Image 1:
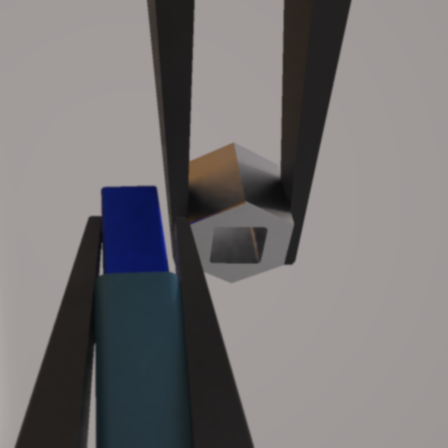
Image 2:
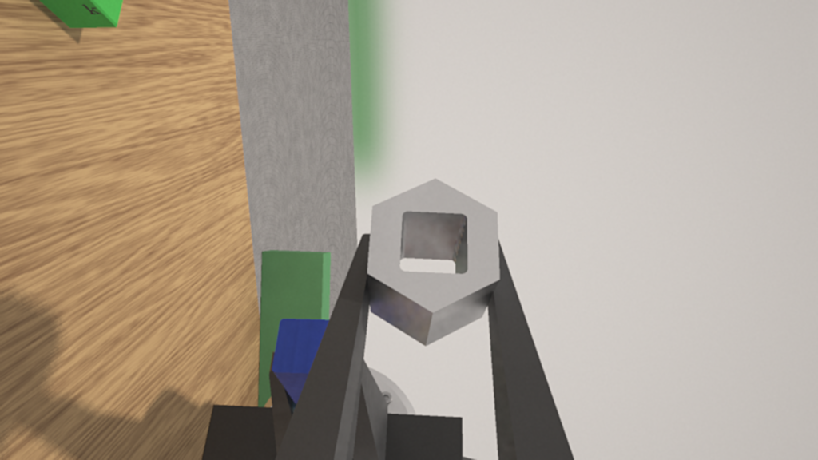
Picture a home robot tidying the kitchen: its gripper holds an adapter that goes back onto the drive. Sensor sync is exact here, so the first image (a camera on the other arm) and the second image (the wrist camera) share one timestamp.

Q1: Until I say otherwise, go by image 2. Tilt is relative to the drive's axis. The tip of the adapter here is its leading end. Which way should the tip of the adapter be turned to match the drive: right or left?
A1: Right
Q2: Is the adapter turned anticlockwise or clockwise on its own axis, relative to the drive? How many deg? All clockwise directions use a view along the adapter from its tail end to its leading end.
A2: 0.0°
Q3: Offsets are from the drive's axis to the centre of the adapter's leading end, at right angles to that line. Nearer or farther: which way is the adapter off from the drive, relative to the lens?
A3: Farther
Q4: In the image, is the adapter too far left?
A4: No
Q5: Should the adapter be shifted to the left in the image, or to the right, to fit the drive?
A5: It should be shifted to the left.
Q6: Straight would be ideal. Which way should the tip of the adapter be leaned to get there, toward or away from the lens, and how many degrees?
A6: Toward the lens, 5.6°
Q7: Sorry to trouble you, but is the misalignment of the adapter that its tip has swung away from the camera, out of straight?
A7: Yes
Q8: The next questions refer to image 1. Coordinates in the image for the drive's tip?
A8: (129, 208)
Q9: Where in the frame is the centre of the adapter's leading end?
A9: (238, 245)
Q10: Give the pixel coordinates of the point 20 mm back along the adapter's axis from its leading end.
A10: (229, 192)
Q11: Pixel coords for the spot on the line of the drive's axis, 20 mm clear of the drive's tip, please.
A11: (125, 160)
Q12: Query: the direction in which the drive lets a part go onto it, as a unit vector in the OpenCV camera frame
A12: [0.05, 0.60, -0.80]
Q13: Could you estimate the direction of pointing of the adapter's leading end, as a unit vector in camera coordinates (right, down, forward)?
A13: [0.00, 0.67, -0.74]
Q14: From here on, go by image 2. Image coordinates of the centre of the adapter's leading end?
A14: (427, 284)
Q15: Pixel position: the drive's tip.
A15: (303, 345)
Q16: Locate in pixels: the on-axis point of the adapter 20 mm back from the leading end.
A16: (433, 248)
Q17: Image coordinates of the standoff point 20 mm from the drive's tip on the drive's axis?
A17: (286, 308)
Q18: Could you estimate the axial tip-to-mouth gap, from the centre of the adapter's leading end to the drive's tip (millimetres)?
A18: 3 mm
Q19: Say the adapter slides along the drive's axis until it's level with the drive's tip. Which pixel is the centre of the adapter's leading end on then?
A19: (427, 289)
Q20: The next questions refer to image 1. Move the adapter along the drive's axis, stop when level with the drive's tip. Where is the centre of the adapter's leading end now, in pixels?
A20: (239, 252)
